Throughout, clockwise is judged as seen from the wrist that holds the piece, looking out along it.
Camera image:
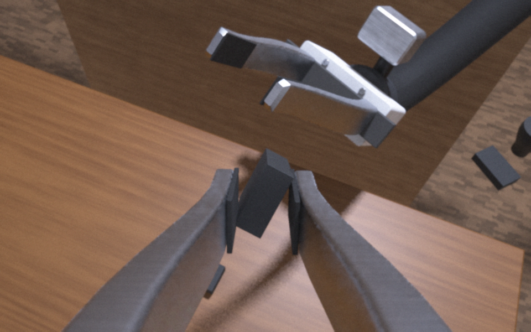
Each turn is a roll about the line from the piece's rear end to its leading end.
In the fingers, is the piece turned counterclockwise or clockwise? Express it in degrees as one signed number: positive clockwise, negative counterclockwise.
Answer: 27

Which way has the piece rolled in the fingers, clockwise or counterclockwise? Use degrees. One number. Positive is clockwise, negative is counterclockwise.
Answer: 27
